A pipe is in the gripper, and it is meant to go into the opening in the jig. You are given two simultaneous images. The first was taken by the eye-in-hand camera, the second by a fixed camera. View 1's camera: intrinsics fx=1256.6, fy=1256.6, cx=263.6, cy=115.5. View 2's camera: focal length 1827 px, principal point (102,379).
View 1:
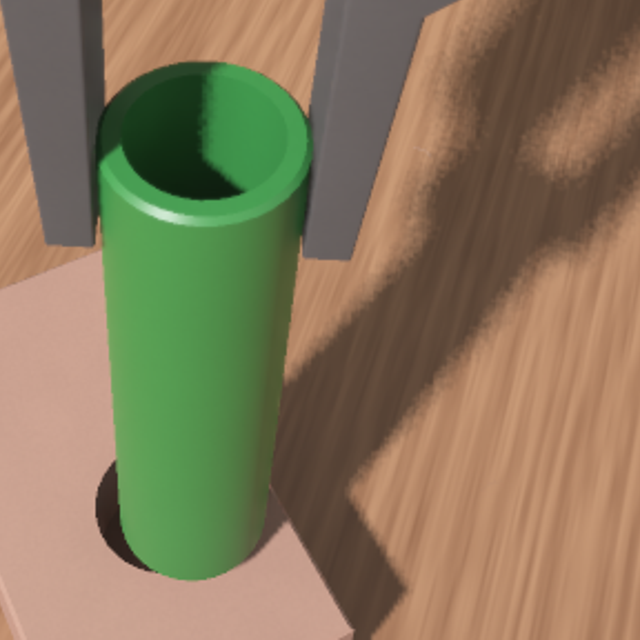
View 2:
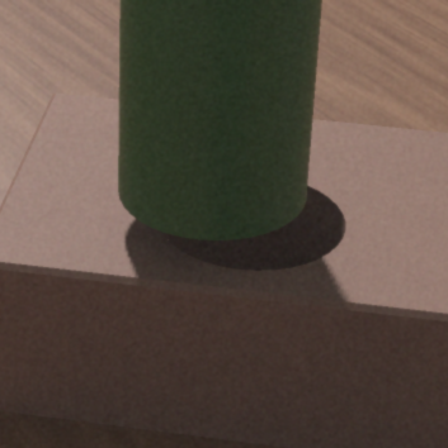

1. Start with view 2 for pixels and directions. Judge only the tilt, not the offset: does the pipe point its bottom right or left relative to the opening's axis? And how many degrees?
right, 1°
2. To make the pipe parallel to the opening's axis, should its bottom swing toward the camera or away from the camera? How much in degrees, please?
0°
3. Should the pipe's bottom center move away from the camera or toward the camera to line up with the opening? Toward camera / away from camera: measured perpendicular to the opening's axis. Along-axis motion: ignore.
away
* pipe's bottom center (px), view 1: (193,509)
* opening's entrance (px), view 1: (167,502)
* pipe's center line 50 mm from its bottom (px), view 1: (198,348)
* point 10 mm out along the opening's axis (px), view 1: (167,475)
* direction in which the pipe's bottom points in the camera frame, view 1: [-0.06, 0.67, 0.74]
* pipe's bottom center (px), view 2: (212,191)
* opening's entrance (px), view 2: (251,219)
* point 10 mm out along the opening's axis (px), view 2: (256,151)
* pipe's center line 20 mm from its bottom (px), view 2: (218,46)
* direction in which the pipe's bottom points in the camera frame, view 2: [0.00, 0.81, 0.59]
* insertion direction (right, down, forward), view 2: [-0.01, 0.81, 0.59]
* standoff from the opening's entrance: 5.0 mm
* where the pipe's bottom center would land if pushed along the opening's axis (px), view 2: (210,224)
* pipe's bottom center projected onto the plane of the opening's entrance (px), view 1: (192,522)
